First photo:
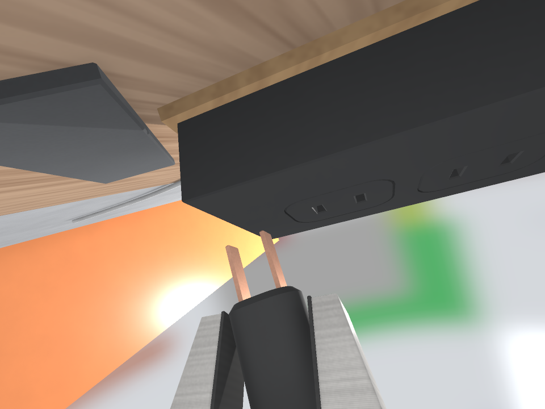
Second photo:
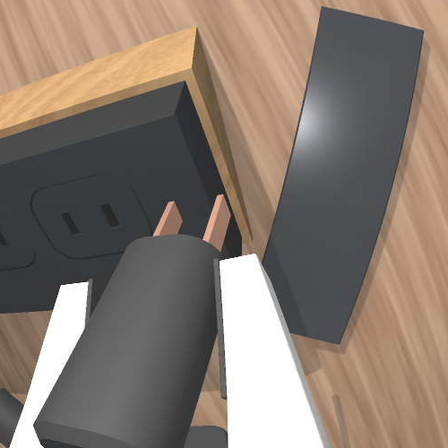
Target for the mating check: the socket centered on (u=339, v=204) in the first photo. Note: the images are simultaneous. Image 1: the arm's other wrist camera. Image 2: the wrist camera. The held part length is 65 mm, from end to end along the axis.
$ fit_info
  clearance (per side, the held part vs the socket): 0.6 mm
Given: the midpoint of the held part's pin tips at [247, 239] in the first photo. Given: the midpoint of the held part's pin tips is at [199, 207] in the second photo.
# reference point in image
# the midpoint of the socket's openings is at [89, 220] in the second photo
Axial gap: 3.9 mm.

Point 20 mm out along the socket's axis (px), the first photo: [356, 269]
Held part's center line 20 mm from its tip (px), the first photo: [264, 299]
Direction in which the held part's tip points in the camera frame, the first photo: [-0.29, -0.87, 0.40]
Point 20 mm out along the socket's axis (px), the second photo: [66, 269]
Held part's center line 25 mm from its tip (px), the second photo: [171, 283]
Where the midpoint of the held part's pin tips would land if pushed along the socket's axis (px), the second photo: [201, 198]
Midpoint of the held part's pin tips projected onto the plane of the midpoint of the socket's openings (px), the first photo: [246, 228]

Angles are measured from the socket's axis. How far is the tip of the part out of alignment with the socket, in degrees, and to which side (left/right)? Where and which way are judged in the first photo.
8 degrees, left

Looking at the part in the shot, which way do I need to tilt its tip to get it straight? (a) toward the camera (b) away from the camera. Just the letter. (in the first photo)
a

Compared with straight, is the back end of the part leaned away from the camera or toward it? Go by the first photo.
Toward the camera

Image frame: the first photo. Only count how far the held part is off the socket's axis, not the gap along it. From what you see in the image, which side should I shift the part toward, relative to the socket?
The right

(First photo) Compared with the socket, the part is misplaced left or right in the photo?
Left

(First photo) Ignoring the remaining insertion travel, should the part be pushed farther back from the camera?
No.

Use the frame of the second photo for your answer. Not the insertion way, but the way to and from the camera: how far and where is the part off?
18.4 mm too close to the camera

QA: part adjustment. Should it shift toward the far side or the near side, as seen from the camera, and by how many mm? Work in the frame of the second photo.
Far side, 18.4 mm
